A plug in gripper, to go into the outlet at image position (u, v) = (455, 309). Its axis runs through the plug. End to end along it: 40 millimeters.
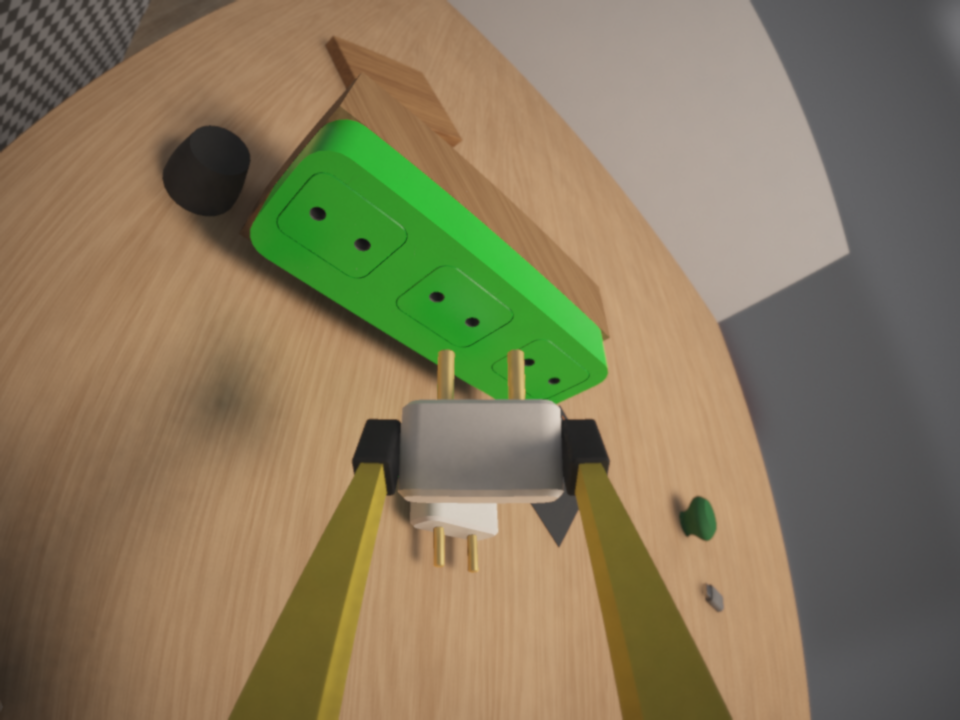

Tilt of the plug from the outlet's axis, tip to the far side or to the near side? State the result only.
Near side

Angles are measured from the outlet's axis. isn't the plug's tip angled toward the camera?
yes

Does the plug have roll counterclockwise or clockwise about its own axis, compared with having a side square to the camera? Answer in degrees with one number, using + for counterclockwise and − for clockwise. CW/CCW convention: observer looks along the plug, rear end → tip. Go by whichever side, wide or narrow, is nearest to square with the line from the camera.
0.1

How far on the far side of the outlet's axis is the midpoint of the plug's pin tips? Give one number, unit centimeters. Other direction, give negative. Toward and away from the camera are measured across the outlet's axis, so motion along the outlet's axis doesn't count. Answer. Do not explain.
-3.02

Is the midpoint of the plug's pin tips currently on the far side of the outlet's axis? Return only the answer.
No

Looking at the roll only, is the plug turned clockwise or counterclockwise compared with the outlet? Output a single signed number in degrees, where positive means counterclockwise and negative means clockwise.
47.0

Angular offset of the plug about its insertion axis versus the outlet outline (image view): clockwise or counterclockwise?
counterclockwise

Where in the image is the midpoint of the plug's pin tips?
[480, 351]

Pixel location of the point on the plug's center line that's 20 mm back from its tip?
[480, 422]

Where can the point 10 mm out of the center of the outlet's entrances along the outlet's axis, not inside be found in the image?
[453, 329]

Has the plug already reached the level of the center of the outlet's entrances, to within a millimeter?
No

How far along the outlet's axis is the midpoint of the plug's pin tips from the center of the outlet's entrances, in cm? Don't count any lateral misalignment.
4.43 cm

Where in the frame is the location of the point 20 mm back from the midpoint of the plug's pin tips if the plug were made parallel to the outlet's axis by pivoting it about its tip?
[480, 414]

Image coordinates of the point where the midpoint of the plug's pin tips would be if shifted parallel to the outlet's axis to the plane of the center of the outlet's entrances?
[481, 249]

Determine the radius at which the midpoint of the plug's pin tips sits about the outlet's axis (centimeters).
3.15
